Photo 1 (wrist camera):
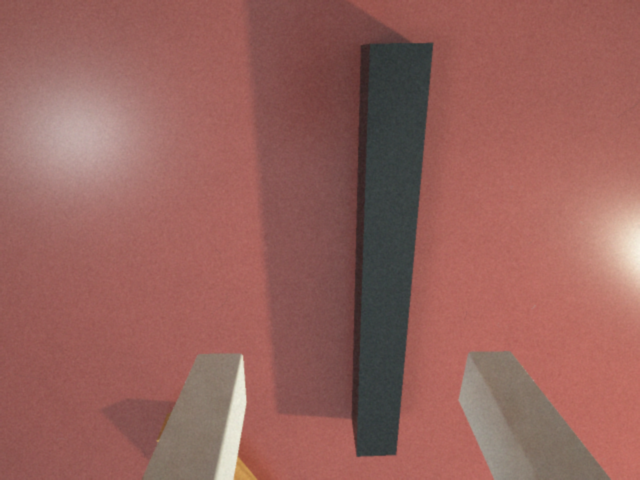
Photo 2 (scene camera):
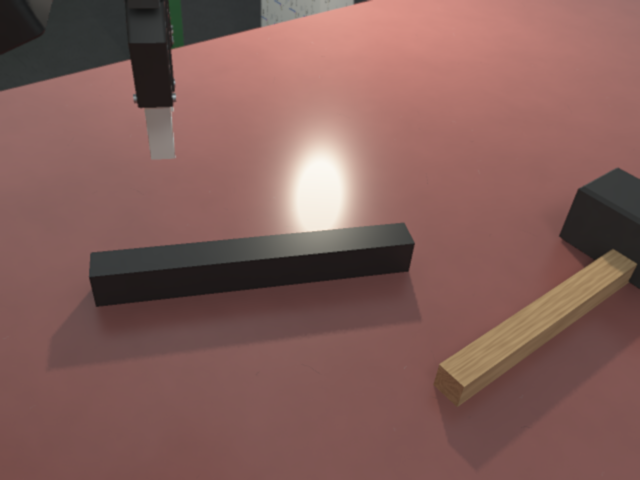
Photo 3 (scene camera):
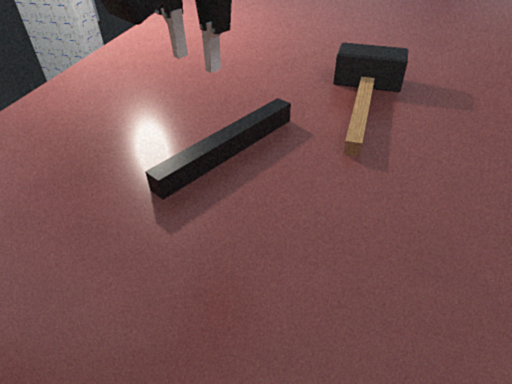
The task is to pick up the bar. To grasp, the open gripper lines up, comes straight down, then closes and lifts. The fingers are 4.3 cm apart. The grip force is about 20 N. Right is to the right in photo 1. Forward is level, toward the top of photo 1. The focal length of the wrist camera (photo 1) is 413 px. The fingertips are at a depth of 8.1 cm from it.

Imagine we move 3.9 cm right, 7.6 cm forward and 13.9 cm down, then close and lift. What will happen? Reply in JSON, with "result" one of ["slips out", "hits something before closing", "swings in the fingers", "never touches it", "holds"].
{"result": "never touches it"}

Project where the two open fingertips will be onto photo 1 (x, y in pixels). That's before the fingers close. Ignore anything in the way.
(365, 6) and (464, 8)

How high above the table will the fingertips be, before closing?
1.7 cm

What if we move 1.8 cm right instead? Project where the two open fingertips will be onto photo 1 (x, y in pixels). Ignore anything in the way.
(336, 377) and (551, 375)

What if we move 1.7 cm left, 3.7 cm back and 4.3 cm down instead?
(216, 374) and (348, 372)
